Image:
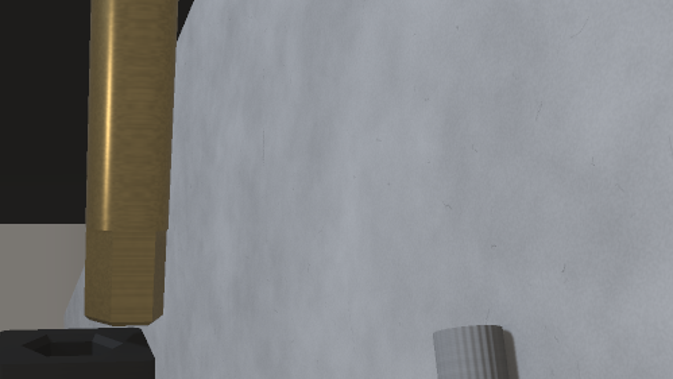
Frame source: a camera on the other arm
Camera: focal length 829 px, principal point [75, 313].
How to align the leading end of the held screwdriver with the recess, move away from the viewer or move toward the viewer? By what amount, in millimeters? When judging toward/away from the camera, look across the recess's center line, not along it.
Toward, 1 mm
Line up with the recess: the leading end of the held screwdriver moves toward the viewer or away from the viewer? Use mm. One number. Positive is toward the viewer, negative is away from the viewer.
1
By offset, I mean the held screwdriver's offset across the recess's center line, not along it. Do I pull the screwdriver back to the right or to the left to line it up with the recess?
left
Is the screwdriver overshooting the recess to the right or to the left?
right
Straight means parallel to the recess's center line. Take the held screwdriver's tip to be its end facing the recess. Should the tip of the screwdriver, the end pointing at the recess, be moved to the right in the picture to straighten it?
Yes
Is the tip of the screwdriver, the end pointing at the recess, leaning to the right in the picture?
No
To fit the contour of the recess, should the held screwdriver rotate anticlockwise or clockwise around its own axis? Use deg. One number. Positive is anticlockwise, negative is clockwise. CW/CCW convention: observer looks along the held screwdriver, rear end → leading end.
-7
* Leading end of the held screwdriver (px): [123, 319]
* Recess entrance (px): [72, 344]
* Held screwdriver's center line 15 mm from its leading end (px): [128, 179]
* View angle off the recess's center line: 76 deg
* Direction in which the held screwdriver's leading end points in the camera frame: [-0.02, 0.98, 0.20]
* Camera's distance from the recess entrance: 8.9 cm
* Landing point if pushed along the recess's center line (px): [123, 340]
